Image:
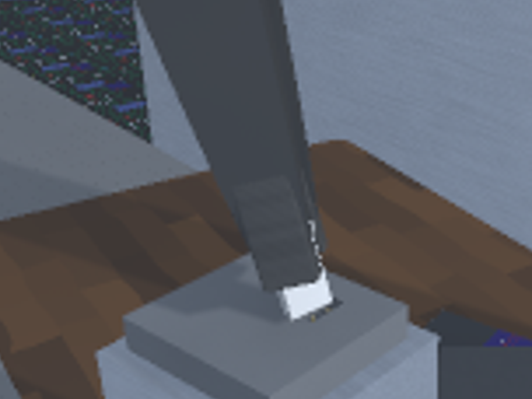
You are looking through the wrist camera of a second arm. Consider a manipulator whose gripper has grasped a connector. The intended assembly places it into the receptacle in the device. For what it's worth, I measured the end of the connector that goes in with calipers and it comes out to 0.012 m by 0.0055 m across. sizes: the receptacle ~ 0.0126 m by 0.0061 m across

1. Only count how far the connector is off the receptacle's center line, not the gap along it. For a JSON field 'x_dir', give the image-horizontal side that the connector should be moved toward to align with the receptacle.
right

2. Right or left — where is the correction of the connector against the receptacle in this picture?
Right

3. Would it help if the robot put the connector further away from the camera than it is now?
Yes

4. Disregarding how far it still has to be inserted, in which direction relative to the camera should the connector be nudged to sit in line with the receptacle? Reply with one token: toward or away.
away

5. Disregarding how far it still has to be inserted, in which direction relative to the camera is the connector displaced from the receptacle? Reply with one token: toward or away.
toward

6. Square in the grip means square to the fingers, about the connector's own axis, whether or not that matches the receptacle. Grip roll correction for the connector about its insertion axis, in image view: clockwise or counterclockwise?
clockwise

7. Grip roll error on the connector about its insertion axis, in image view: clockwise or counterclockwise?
counterclockwise

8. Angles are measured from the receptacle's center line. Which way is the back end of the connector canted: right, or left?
It's canted left.

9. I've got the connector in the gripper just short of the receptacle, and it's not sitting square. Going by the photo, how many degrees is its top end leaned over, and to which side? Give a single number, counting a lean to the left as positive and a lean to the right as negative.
12.4°
